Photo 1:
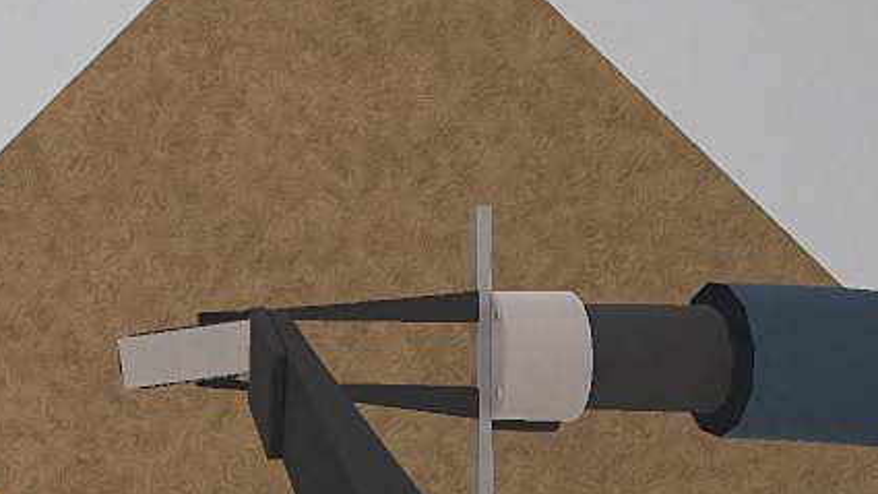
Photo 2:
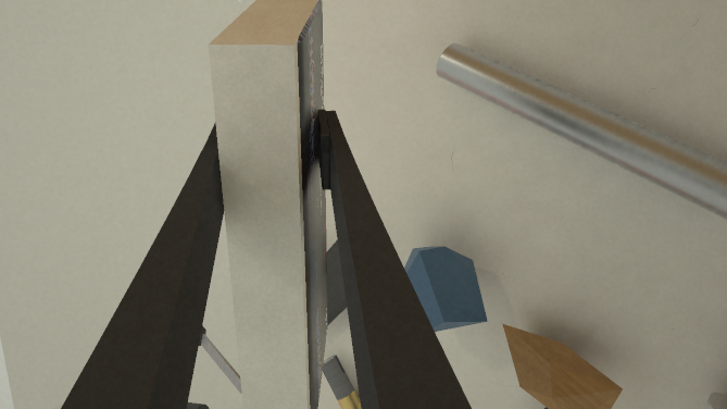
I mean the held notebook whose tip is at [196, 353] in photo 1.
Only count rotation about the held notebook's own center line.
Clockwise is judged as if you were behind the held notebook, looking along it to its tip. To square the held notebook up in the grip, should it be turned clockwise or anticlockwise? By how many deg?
9° anticlockwise
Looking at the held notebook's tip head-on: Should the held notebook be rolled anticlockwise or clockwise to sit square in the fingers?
Clockwise
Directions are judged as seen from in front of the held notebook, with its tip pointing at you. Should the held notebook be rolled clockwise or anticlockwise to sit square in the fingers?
Clockwise
